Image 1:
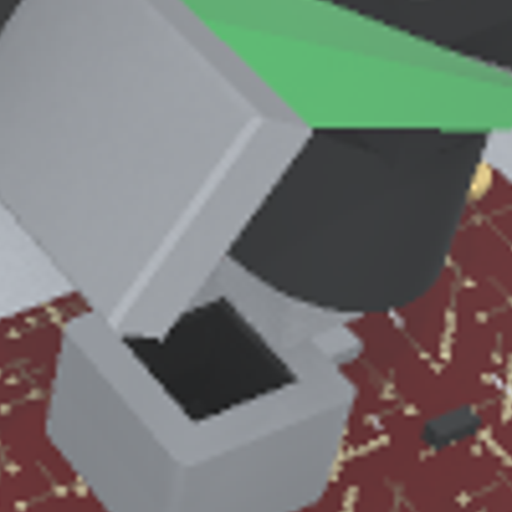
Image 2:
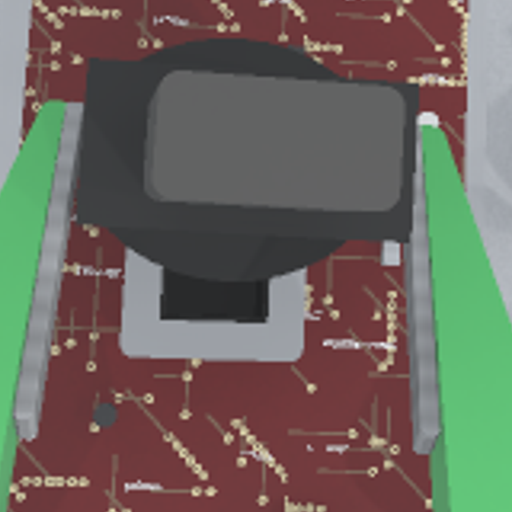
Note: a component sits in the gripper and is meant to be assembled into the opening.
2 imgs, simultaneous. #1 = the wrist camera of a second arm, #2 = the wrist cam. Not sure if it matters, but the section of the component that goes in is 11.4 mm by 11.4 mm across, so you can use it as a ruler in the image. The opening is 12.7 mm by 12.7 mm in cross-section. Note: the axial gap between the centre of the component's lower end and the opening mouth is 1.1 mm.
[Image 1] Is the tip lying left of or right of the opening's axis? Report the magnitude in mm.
Right, 6.7 mm

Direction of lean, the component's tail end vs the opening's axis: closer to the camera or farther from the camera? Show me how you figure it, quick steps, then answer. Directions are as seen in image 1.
Tip at [289, 300]
30 mm back along its center line: [342, 110]
If it were straight, that would be at [348, 93]
The difference has a component of 16.8 px closer to the camera
At about 6.34 px/mm, that's 16.8 / 6.34 = 2.6 mm
Its tail end leans asin(2.6 / 30) = 5° that way, so its tip points farther from the camera
Answer: Closer

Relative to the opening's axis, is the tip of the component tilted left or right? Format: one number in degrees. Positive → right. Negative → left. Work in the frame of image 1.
0

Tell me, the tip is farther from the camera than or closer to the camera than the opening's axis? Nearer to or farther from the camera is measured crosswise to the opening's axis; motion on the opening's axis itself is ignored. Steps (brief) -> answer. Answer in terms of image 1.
Tip at [289, 300], opening at [209, 358]
Gap along the axis ≈ 1.1 mm
Pushed straight in, it lands at [287, 307]
Its miss has a component of 69.4 px farther from the camera
Scale that way ≈ 6.44 px/mm
Offset = 69.4 / 6.44 = 10.8 mm
Answer: Farther
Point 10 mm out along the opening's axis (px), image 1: [225, 294]
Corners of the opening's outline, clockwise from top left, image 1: [128, 339], [222, 302], [291, 378], [195, 417]
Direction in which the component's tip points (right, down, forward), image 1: [-0.01, 0.60, 0.80]
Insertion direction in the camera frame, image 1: [-0.04, 0.67, 0.74]
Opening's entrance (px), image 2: [216, 267]
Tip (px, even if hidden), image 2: [202, 169]
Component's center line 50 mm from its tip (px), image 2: [246, 154]
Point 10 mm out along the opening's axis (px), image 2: [219, 264]
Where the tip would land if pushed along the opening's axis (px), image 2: [202, 170]
